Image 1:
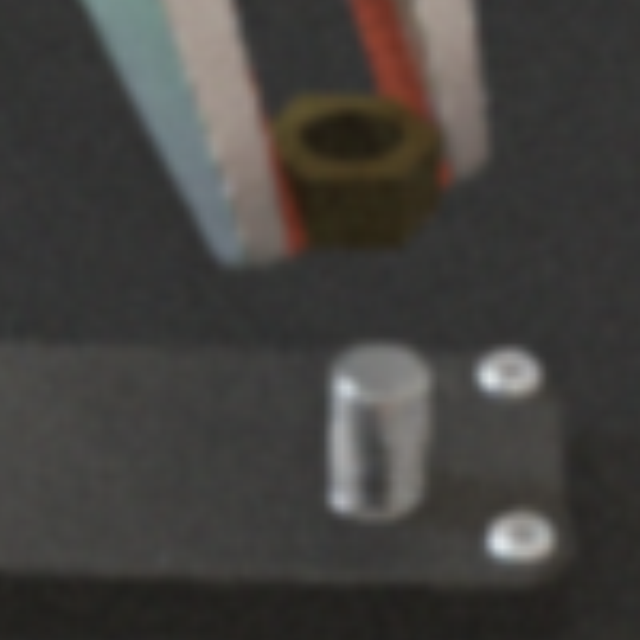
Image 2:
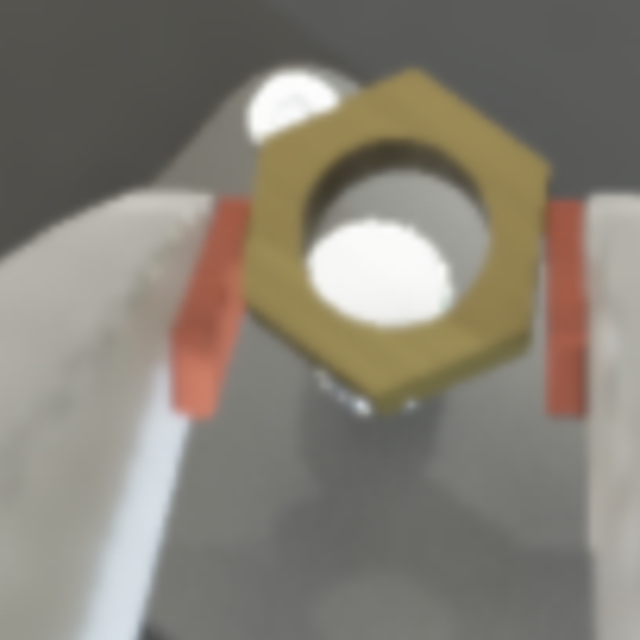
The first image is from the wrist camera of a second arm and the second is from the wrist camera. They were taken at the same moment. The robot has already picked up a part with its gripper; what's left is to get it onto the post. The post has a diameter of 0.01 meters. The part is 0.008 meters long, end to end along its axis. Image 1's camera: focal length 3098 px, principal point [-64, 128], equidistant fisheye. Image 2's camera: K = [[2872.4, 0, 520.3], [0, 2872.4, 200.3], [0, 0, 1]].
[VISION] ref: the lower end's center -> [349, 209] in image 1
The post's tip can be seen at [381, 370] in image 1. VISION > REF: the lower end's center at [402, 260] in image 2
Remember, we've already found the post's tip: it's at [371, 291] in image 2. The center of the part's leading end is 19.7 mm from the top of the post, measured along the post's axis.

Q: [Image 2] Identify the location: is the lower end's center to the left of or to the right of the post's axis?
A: right

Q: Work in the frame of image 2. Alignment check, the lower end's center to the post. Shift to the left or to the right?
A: left

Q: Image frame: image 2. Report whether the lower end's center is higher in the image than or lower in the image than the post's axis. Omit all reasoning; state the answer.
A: lower

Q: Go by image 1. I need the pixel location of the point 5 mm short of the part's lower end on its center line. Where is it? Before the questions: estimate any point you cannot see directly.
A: [350, 166]

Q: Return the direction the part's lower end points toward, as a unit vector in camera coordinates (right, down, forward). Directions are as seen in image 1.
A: [0.06, 0.87, 0.50]

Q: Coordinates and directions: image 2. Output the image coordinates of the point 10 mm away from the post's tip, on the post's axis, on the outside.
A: [363, 252]

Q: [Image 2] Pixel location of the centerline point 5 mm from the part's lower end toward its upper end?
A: [397, 242]

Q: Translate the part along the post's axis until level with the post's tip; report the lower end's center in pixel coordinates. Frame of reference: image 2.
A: [414, 336]

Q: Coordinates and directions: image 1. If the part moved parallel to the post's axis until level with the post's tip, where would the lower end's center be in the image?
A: [342, 366]

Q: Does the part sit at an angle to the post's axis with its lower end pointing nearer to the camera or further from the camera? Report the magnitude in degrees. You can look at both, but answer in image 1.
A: 2.6° nearer
